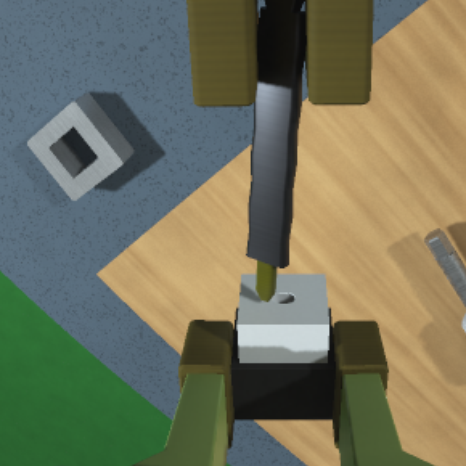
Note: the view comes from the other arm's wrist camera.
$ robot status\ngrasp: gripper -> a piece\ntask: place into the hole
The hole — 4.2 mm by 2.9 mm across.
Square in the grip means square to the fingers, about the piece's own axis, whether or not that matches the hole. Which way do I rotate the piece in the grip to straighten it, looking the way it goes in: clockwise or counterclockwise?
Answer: counterclockwise
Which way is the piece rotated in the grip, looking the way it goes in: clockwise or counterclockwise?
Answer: clockwise
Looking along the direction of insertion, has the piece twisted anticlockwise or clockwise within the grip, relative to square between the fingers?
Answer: clockwise
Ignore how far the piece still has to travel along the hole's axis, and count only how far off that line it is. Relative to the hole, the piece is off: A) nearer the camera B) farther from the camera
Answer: A
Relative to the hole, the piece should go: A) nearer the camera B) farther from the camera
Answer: B
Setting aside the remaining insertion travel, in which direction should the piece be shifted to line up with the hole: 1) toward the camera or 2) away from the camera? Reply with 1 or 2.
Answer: 2
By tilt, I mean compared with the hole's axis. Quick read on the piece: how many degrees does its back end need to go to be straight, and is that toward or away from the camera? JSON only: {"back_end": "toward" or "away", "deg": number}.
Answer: {"back_end": "toward", "deg": 4}
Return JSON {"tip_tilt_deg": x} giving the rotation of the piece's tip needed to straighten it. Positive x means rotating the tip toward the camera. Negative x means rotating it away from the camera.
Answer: {"tip_tilt_deg": -4}
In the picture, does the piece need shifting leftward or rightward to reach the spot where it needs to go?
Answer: It needs shifting rightward.
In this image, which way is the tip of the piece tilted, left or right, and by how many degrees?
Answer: Left, 4 degrees
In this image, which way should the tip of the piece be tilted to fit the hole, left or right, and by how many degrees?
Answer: Right, 4 degrees
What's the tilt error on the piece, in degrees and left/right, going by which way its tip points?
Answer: 4° left
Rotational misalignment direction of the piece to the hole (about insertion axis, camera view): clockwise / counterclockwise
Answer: clockwise
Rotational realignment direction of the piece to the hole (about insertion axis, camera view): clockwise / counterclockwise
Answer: counterclockwise
